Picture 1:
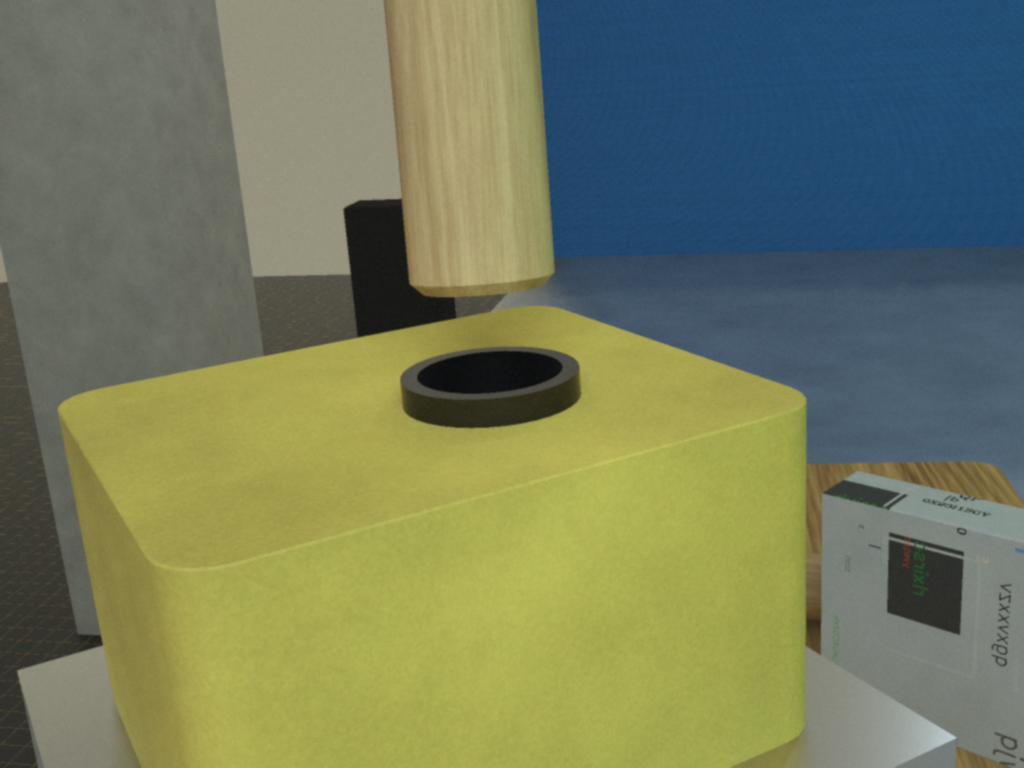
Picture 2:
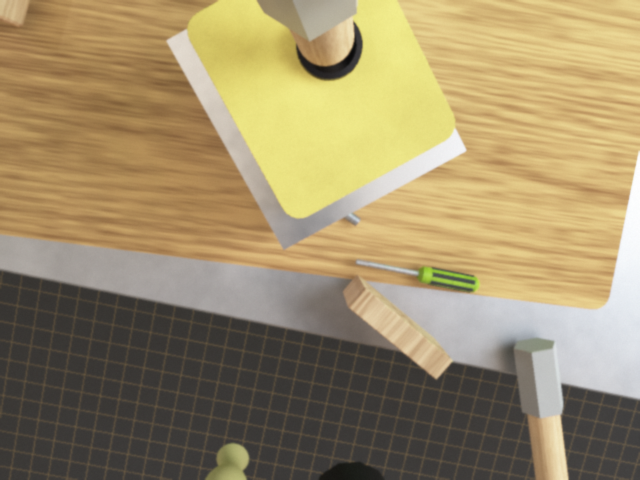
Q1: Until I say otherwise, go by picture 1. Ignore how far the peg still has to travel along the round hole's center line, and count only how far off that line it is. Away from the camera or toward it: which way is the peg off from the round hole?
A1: away

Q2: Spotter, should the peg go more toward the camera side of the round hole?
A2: Yes

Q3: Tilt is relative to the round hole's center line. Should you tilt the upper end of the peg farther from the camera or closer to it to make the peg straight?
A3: closer

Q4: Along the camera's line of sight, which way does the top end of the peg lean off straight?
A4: Away from the camera

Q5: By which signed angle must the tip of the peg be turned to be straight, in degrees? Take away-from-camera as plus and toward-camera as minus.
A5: +6°
